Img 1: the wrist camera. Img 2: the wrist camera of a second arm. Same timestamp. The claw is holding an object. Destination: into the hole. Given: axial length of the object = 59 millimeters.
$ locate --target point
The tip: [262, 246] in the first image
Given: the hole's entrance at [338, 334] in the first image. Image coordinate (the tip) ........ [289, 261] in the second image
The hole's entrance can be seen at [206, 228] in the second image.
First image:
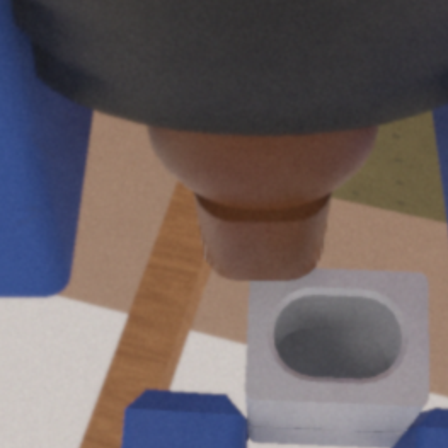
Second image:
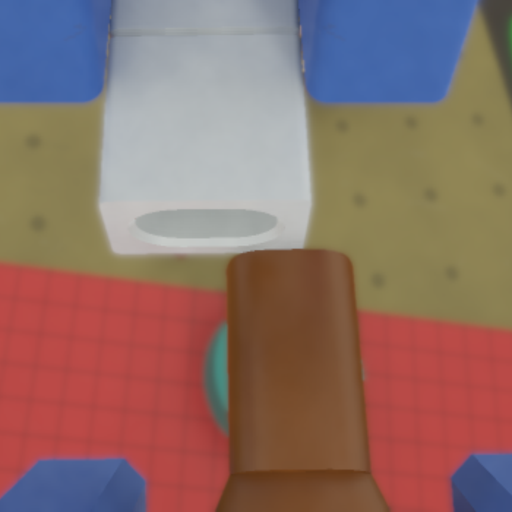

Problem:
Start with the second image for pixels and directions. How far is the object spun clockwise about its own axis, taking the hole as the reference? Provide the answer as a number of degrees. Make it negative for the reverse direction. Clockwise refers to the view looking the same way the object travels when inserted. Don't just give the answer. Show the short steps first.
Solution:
Across its tip, its midline runs from [229, 263] to [348, 260]
Matched to the hole, that would run from [229, 262] to [348, 261]
So it's rolled about 2° counterclockwise
Answer: -2
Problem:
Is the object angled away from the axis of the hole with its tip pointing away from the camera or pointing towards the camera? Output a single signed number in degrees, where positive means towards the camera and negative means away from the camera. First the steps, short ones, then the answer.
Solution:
If it were straight, the object would be seen about 72° from end-on
It's seen about 72° from end-on
Its rear end leans 72 - 72 = 0°
Answer: 0
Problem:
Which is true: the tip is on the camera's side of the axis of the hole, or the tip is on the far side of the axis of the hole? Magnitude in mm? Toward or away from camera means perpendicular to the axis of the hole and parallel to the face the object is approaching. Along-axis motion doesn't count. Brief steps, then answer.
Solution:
The second image: tip at [289, 261], hole at [206, 228]
The first image: tip at [262, 246], hole at [338, 334]
Let g be the gap along the axis, d the offset away from the second image's camera, and s the offset to the right in the second image
s ≈ 6.0 mm
In the second image it looks 2.5 mm out along the axis: 0.94 g + 0.34 d - 0.02 s = 2.5
In the first image it looks 5.3 mm out along the axis: 0.24 g + 0.94 d - 0.25 s = 5.3
Solving: g = 0.2 mm, d = 7.2 mm
Answer: 7.2 mm to the far side
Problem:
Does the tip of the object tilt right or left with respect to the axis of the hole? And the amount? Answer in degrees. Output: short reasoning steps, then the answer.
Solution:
Tip at [289, 261]
10 mm back along its center line: [296, 400]
If it were straight, that would be at [296, 400]
The difference has a component of 0.0 px left
At about 14.07 px/mm, that's 0.0 / 14.07 = 0.0 mm
Its rear end leans asin(0.0 / 10) = 0° that way
Answer: 0°
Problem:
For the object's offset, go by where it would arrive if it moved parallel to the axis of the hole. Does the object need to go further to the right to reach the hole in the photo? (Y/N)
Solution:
N
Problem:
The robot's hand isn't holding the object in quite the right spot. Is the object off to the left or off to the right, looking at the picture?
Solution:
It's off to the right.
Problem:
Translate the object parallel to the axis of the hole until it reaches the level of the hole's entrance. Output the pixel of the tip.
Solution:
[288, 259]
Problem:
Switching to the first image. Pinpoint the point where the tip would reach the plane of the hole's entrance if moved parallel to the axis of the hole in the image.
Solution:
[262, 246]
